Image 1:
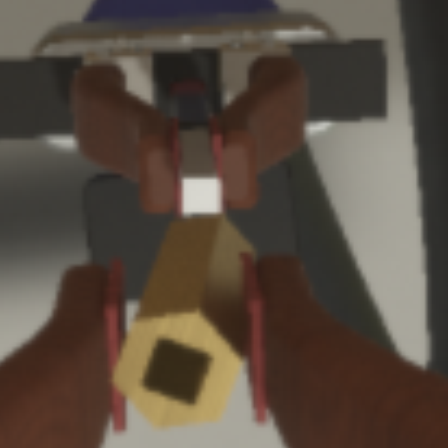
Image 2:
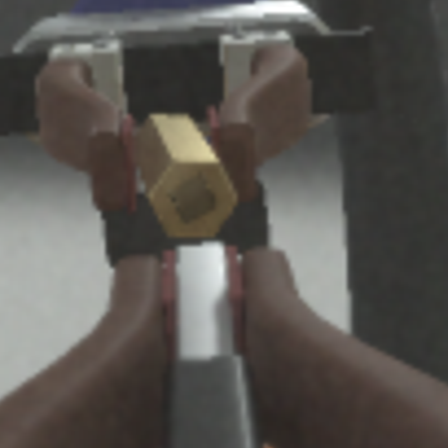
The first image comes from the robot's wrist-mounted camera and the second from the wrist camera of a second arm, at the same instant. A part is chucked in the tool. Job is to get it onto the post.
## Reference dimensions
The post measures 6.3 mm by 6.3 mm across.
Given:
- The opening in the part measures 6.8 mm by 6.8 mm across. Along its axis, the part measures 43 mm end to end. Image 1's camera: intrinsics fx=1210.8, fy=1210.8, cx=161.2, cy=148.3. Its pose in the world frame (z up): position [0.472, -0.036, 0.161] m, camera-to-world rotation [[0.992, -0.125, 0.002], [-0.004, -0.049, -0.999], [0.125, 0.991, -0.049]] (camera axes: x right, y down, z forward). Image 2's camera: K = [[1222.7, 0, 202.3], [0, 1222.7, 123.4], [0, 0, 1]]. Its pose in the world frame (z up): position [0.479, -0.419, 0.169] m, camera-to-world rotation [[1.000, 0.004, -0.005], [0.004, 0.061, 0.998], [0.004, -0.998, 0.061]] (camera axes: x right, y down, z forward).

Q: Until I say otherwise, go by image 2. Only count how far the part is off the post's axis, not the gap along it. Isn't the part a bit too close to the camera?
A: Yes
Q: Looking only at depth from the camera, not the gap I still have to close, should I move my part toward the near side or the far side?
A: Toward the far side.
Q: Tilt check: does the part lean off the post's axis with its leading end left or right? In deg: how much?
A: 6° right
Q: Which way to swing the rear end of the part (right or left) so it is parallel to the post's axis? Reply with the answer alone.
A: Right
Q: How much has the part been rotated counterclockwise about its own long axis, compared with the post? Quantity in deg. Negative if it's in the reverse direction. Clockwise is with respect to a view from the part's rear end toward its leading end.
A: -22
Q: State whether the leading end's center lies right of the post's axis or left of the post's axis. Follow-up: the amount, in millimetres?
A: 0.5 mm left
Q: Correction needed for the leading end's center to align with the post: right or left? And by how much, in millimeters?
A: 0.5 mm right
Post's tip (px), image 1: (200, 195)
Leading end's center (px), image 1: (204, 259)
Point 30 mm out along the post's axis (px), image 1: (207, 244)
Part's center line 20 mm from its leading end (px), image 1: (193, 304)
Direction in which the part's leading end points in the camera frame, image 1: [0.11, -0.21, 0.97]
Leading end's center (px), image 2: (193, 199)
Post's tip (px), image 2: (201, 266)
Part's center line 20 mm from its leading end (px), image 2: (179, 172)
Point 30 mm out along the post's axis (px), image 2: (197, 211)
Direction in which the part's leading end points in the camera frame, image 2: [0.13, 0.18, -0.97]
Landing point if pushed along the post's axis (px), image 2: (196, 256)
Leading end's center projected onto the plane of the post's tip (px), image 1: (198, 204)
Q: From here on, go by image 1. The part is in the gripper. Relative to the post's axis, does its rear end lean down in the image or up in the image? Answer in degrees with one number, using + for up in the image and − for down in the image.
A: 0
